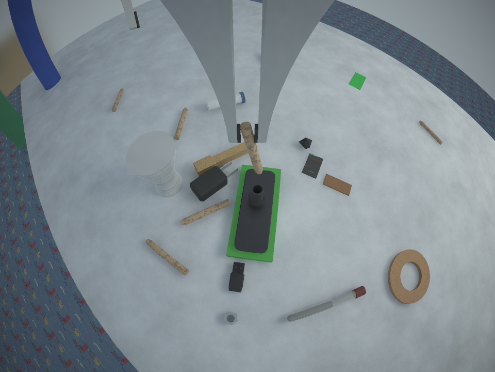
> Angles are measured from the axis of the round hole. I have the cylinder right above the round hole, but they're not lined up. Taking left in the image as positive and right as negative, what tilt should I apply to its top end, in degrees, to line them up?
-11°
